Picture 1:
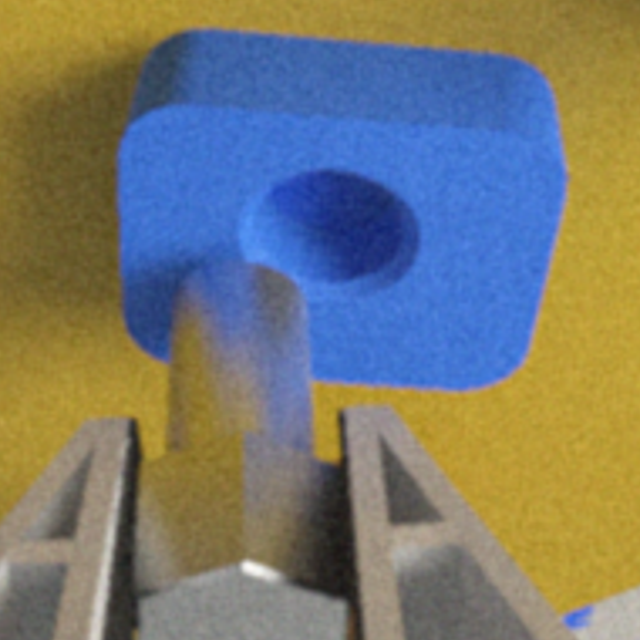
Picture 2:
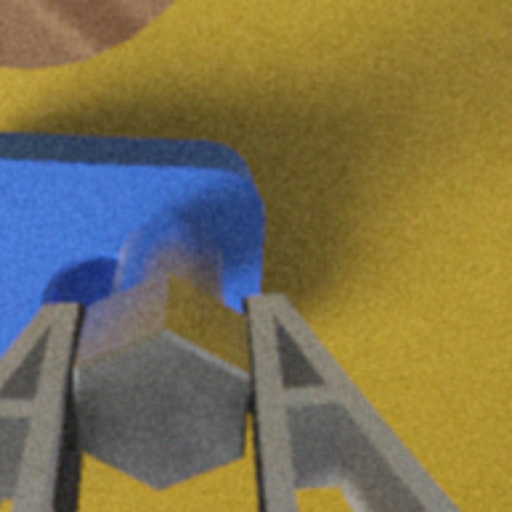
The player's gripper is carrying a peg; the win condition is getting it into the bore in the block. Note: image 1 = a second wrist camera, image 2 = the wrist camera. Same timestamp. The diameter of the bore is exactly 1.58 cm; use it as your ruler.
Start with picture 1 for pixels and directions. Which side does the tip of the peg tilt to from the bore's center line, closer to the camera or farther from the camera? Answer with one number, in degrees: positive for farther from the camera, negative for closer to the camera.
1
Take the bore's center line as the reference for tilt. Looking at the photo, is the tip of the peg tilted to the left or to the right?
To the left.
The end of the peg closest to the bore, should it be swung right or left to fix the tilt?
It should be swung right.
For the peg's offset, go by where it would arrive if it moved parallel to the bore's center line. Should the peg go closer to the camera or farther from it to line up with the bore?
Closer
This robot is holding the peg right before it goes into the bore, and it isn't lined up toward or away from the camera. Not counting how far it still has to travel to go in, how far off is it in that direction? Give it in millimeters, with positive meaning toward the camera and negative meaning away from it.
-9 mm
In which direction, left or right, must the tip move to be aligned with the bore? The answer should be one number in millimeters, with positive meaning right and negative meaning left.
9
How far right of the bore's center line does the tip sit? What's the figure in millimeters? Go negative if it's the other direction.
-9
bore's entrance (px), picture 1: (329, 238)
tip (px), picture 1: (239, 309)
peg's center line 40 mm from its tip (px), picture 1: (241, 629)
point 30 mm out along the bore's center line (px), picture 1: (316, 466)
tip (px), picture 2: (171, 263)
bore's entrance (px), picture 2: (106, 311)
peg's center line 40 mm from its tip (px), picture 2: (161, 415)
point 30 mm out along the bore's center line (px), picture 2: (108, 420)
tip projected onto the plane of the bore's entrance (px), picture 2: (170, 256)
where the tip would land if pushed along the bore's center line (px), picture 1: (241, 292)
